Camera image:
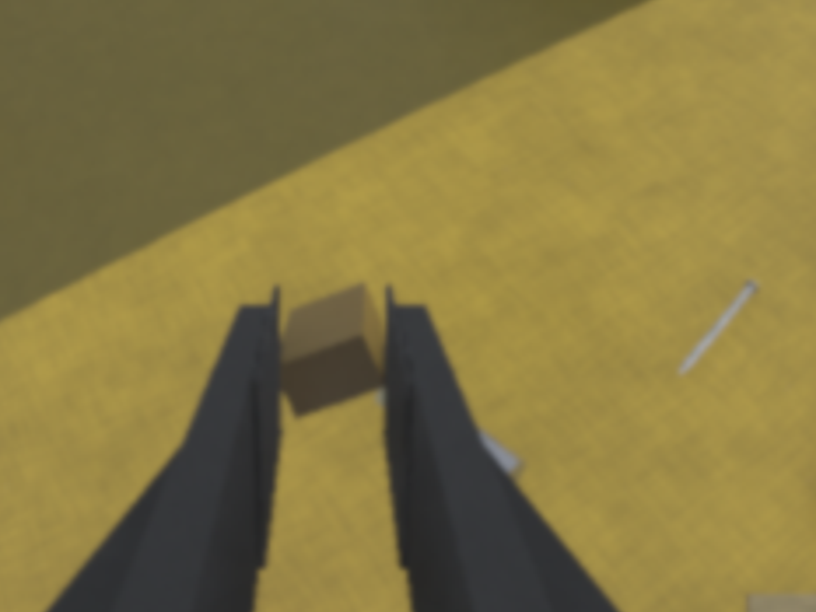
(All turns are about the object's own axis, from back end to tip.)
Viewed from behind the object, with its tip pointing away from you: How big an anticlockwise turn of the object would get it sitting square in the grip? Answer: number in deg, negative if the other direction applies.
-22.5
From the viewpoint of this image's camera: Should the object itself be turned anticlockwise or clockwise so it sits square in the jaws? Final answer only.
Clockwise
